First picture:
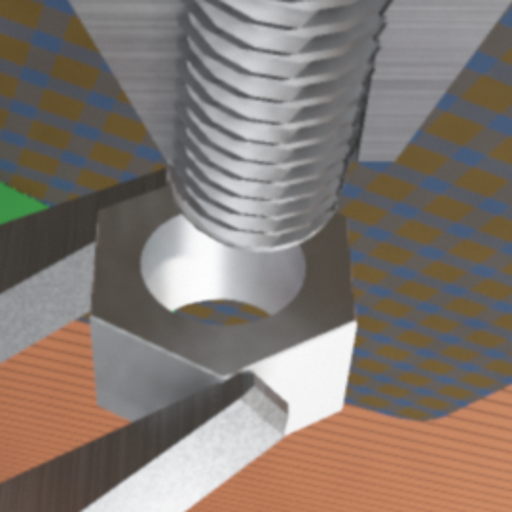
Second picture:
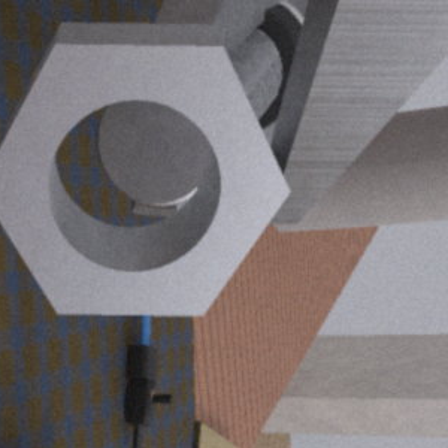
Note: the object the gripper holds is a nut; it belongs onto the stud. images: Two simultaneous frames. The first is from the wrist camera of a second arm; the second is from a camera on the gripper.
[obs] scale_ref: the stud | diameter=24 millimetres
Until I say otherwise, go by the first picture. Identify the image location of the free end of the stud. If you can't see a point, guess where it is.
[255, 177]
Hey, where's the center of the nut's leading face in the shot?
[223, 263]
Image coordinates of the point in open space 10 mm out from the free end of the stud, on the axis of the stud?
[250, 216]
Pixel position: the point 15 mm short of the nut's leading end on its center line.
[220, 331]
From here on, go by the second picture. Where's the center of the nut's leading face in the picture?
[131, 152]
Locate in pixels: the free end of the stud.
[155, 143]
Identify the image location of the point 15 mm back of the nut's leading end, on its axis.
[133, 179]
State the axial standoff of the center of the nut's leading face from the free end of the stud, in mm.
21.7
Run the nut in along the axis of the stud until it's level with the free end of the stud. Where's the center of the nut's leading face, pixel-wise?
[162, 126]
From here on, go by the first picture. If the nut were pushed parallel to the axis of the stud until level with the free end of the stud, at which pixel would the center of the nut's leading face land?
[232, 184]
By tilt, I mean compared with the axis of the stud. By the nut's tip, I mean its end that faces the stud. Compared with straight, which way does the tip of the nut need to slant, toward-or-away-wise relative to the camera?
Toward the camera
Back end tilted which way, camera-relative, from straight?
Toward the camera.
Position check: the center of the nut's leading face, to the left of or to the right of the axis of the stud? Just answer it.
Left
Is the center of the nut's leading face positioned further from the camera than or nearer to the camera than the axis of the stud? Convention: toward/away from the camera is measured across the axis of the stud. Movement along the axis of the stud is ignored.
Nearer
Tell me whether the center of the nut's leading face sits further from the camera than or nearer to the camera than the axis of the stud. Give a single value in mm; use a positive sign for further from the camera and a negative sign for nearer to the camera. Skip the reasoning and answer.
-1.5
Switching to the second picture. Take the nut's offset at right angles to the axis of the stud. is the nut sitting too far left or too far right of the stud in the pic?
too far right
